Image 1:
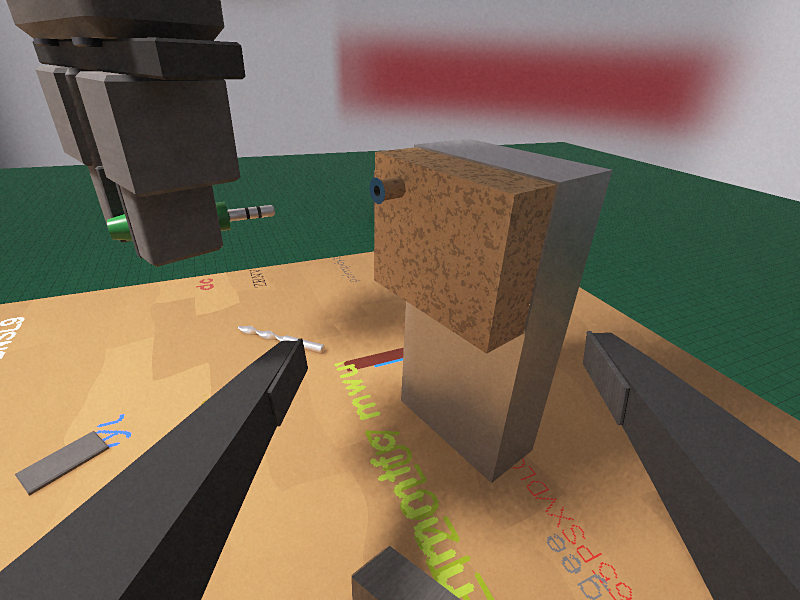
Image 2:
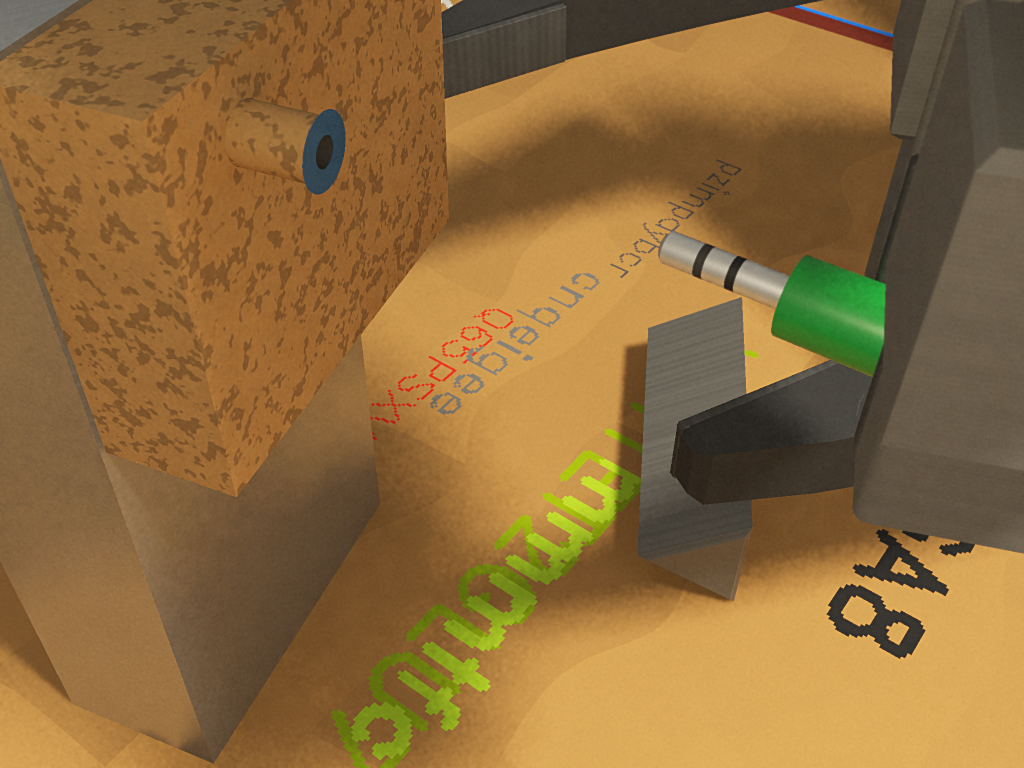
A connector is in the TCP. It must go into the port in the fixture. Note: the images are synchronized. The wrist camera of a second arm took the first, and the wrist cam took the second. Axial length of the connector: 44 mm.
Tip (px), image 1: [273, 210]
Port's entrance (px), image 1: [377, 191]
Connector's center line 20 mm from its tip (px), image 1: [206, 218]
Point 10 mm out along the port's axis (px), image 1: [354, 195]
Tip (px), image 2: [663, 245]
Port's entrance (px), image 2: [324, 152]
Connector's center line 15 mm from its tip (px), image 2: [800, 299]
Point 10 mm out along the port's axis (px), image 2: [405, 171]
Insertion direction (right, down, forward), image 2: [-0.93, -0.27, 0.27]
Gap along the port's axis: 39.7 mm
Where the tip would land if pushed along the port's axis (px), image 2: [320, 161]
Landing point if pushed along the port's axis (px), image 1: [375, 191]
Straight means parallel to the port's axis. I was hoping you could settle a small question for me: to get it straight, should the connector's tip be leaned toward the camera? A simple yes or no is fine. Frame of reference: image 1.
No
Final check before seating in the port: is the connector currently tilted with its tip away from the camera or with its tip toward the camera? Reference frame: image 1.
It is tilted with its tip 11° toward the camera.
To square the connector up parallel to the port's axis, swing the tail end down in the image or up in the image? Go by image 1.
Down
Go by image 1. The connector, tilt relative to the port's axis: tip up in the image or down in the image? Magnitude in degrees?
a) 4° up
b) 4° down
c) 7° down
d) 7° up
b
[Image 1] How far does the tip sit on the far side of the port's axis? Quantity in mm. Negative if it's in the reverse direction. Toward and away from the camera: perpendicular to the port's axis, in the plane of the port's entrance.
+1.1
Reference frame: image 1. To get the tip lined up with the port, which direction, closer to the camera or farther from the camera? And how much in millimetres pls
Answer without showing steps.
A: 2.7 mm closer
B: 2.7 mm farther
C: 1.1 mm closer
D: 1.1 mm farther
C
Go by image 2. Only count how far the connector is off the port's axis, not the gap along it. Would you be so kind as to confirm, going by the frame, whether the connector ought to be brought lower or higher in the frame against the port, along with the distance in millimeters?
Higher, 1.0 mm
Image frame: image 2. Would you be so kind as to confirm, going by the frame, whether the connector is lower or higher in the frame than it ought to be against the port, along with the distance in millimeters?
Lower, 1.0 mm
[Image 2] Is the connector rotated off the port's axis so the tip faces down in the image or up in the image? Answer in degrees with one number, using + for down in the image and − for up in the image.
-7
